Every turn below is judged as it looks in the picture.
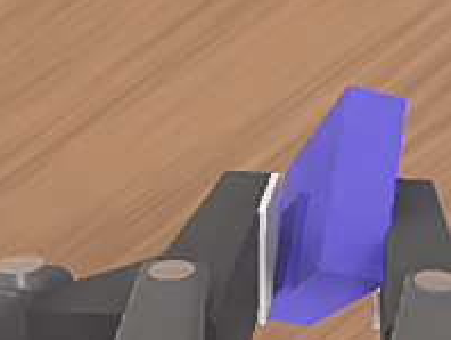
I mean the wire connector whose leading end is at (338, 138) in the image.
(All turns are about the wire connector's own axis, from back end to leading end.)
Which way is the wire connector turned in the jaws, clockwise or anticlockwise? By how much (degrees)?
17.1° clockwise
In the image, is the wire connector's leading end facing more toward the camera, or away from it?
away
